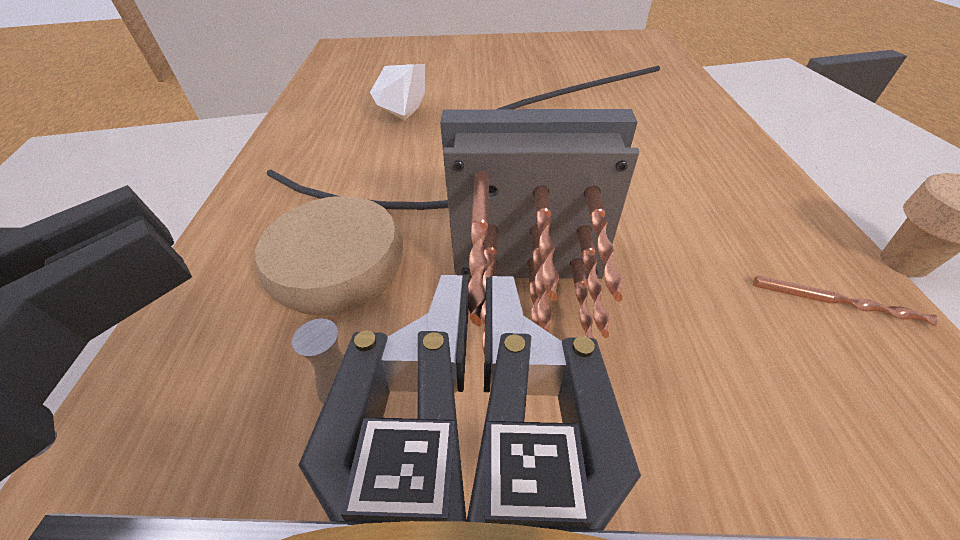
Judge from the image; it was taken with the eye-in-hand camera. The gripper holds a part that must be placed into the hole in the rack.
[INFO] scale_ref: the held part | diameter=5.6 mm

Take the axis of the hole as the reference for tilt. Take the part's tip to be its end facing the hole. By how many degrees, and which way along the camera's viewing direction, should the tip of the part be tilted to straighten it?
4° toward the camera
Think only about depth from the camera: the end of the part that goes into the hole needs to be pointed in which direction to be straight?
Toward the camera
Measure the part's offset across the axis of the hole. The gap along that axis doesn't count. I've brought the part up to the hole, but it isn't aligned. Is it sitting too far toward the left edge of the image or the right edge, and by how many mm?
The left edge, 3.7 mm
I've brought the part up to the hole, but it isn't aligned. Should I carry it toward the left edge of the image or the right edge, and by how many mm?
The right edge, 3.7 mm
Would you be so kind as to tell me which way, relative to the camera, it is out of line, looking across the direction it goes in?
Toward the camera
